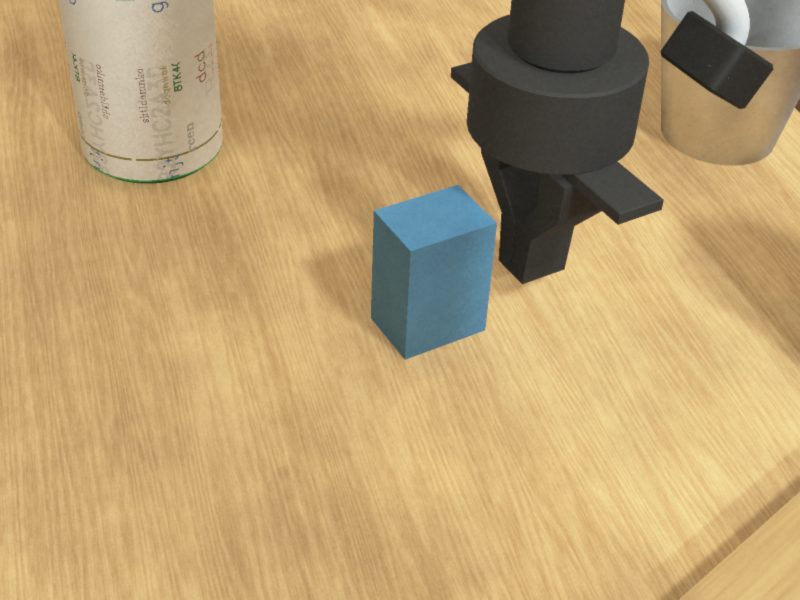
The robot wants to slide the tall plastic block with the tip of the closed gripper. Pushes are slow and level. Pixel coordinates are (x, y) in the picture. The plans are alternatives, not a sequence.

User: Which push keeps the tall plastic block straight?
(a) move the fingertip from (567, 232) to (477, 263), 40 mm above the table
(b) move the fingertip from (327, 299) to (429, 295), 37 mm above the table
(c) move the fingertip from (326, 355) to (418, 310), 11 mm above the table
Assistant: (c)
